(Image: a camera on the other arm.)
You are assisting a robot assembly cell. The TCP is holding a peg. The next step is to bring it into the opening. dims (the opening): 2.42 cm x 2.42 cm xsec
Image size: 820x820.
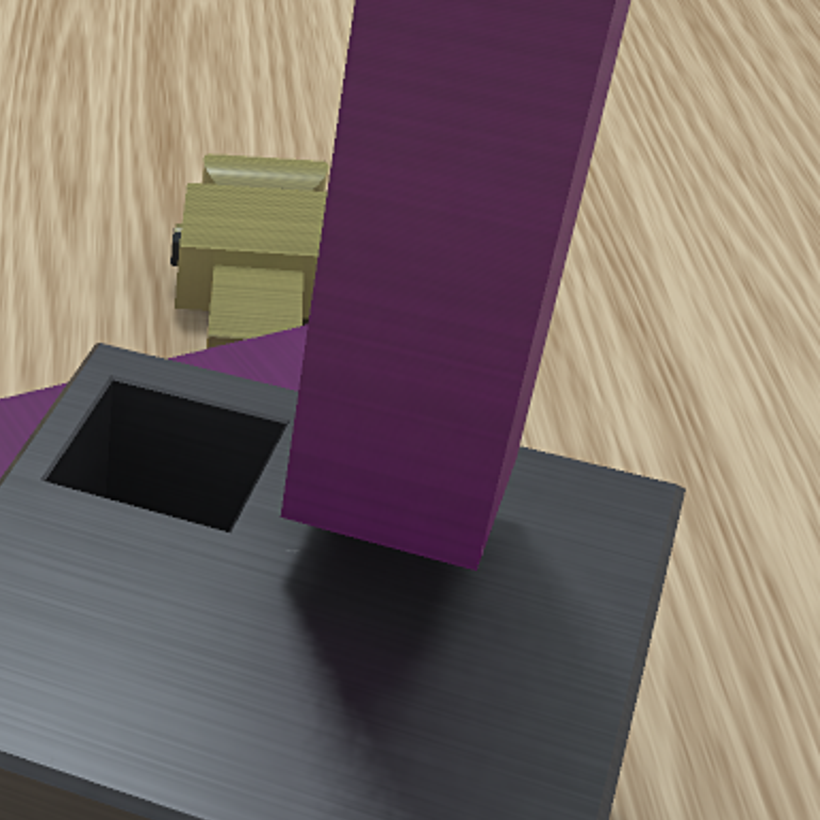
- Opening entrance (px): (167, 449)
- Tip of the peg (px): (400, 486)
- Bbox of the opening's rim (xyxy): [44, 377, 286, 530]
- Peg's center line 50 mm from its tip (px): (477, 99)
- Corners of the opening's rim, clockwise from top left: (113, 377), (286, 421), (228, 530), (44, 479)
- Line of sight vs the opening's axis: 52.4°
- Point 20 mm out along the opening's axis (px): (178, 319)
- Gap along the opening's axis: 7.1 mm
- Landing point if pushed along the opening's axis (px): (391, 532)
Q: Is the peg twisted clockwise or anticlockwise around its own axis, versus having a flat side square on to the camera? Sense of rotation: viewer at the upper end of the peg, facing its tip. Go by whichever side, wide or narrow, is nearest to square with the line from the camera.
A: Clockwise
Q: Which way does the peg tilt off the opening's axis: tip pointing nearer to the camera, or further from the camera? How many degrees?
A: 0.0°
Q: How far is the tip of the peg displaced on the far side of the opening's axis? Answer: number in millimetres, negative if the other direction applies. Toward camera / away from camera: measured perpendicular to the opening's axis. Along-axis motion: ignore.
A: -10.5
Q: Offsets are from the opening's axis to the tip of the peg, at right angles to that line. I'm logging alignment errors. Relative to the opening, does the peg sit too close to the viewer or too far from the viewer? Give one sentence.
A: It sits too close to the viewer.
